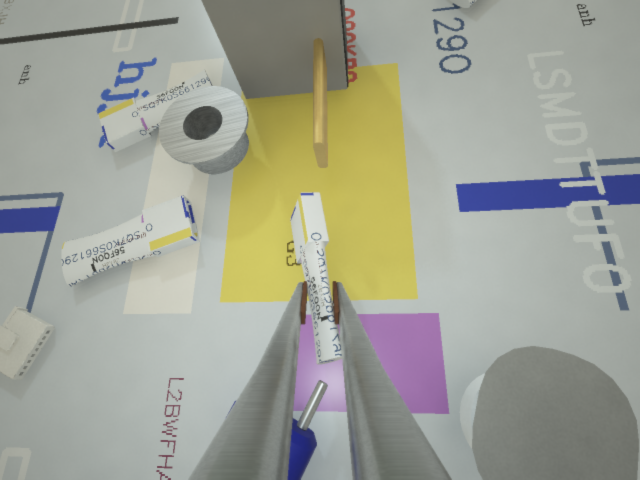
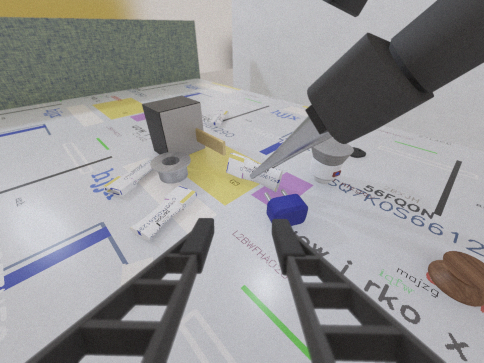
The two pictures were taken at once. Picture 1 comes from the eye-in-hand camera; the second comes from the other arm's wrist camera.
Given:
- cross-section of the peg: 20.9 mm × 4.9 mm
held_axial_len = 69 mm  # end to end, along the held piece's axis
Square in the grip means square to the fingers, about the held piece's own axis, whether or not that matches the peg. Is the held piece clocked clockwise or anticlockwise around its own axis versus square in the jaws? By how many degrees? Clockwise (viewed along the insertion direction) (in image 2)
14° clockwise
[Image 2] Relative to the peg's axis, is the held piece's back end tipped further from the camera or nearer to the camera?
Further
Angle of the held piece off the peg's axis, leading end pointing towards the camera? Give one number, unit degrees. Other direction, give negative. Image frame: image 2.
7
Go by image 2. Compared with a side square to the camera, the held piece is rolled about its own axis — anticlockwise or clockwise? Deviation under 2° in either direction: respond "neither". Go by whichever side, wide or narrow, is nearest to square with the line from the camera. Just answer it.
Anticlockwise
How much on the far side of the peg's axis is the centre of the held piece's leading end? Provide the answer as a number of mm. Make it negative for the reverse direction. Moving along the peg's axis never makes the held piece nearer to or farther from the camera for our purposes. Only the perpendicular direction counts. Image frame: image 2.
-1.0
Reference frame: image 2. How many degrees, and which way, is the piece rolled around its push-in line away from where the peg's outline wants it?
22° clockwise.
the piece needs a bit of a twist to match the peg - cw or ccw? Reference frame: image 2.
ccw
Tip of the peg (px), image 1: [320, 156]
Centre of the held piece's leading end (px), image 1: [304, 206]
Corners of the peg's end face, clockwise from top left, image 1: [312, 143], [323, 142], [328, 167], [318, 168]
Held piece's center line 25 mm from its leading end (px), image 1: [312, 256]
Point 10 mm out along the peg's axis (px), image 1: [320, 175]
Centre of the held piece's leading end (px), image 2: [229, 162]
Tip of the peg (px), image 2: [224, 148]
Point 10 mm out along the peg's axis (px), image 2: [229, 151]
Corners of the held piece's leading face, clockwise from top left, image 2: [229, 153], [234, 152], [230, 171], [225, 172]
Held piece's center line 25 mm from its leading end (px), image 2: [246, 169]
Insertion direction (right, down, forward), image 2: [-0.70, -0.42, 0.57]
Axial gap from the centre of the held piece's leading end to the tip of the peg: 20.5 mm
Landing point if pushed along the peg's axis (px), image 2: [219, 156]
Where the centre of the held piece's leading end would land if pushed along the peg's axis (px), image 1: [304, 167]
